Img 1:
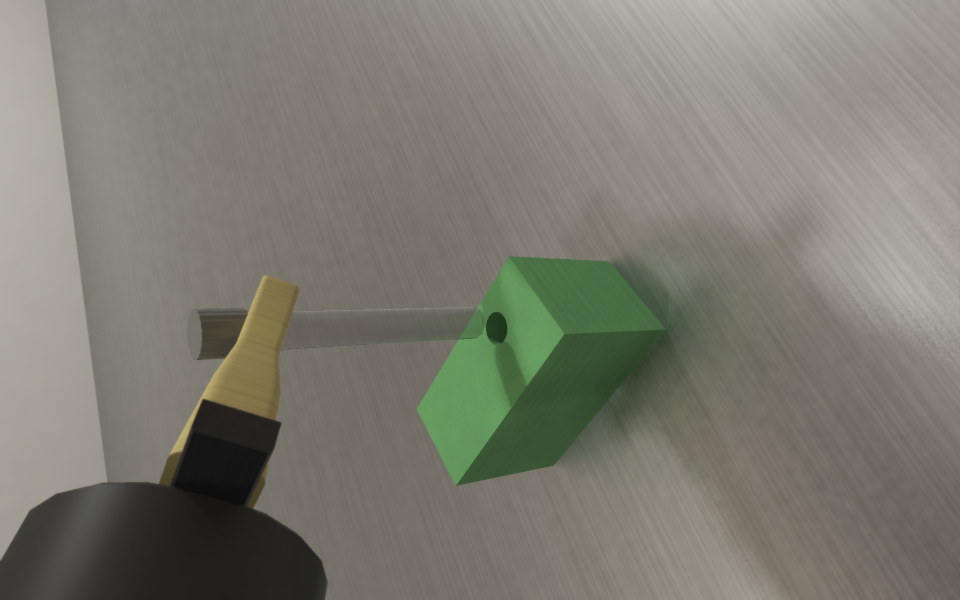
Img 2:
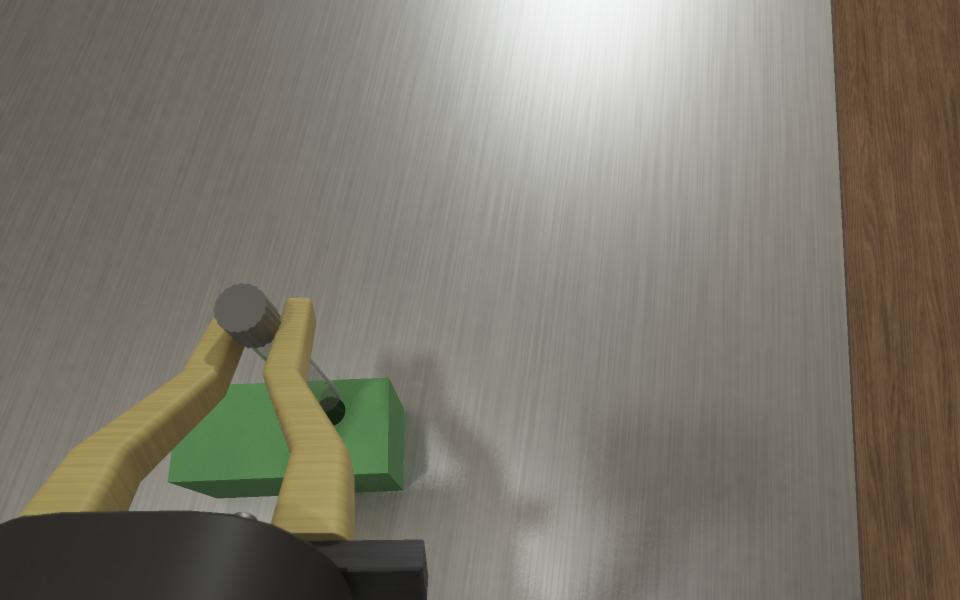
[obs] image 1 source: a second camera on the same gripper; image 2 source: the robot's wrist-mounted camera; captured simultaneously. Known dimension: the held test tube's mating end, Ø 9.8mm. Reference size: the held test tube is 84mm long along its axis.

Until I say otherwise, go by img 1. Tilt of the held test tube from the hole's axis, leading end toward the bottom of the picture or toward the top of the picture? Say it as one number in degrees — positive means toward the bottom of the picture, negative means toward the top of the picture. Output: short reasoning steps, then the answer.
Leading end at (475, 322)
50 mm back along its center line: (327, 328)
If it were straight, that would be at (328, 326)
The difference has a component of 2.2 px toward the bottom of the picture
At about 3.75 px/mm, that's 2.2 / 3.75 = 0.6 mm
Its back end leans asin(0.6 / 50) = 1° that way, so its leading end points toward the top of the picture
=> -1
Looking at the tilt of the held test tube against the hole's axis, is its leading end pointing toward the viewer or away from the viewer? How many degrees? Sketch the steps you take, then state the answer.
Leading end at (475, 322)
50 mm back along its center line: (327, 328)
If it were straight, that would be at (328, 326)
The difference has a component of 1.1 px away from the viewer
At about 1.69 px/mm, that's 1.1 / 1.69 = 0.7 mm
Its back end leans asin(0.7 / 50) = 1° that way, so its leading end points toward the viewer
=> 1° toward
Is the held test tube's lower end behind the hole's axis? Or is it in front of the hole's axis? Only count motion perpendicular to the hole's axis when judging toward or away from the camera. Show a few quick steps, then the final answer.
Img 1: leading end at (475, 322), hole at (496, 328)
Img 2: leading end at (325, 398), hole at (330, 411)
Let g be the gap along the axis, d the offset away from img 1's camera, and s the offset downward in img 1
s ≈ -2.0 mm
In img 1 it looks 6.4 mm out along the axis: 0.77 g + 0.64 d = 6.4
In img 2 it looks 4.3 mm out along the axis: 0.31 g + 0.95 d - 0.08 s = 4.3
Solving: g = 6.4 mm, d = 2.3 mm
=> Behind
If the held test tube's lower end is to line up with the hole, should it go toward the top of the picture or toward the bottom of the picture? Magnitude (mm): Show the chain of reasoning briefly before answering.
Leading end at (475, 322), hole at (496, 328)
Gap along the axis ≈ 6.4 mm
Pushed straight in, it lands at (491, 322)
Its miss has a component of 6.3 px toward the top of the picture
Scale that way ≈ 3.18 px/mm
Offset = 6.3 / 3.18 = 2.0 mm
=> 2.0 mm down
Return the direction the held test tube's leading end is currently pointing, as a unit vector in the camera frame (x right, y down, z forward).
[0.79, -0.01, 0.61]
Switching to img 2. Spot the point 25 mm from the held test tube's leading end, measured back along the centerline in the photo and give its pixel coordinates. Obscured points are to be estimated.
(306, 378)
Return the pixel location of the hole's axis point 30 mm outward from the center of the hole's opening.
(309, 388)
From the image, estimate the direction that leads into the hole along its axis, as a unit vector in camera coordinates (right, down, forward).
[0.02, 0.38, 0.93]
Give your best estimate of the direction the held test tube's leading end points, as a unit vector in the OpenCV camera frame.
[0.03, 0.38, 0.93]
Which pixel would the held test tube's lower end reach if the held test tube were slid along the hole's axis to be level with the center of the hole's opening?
(329, 403)
